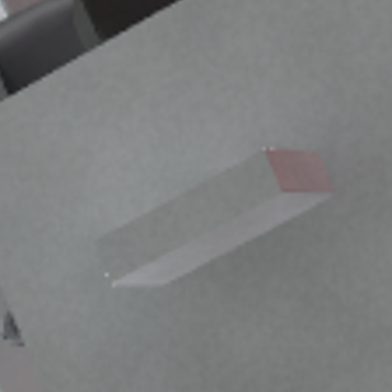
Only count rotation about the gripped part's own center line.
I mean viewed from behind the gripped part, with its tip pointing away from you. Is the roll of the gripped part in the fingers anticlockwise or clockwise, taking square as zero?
anticlockwise
